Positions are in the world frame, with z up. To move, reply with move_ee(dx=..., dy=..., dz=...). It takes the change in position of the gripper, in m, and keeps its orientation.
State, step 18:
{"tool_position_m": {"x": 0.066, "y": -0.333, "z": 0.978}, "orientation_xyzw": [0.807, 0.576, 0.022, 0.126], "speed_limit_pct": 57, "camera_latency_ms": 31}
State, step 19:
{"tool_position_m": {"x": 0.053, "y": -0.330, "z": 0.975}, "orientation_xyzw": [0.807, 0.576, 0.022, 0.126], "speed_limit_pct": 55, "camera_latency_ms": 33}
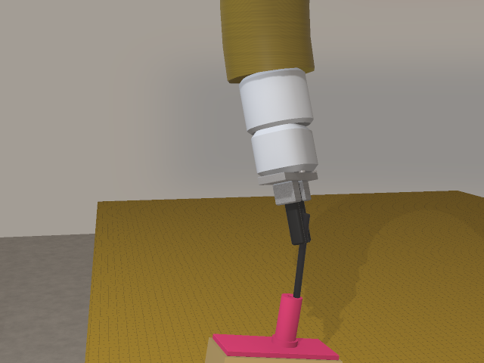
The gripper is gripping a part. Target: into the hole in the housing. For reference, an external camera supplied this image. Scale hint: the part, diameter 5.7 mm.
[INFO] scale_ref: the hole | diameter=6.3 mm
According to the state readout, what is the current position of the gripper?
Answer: {"x": 0.053, "y": -0.330, "z": 0.975}
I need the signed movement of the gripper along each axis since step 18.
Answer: {"x": -0.013, "y": 0.003, "z": -0.003}
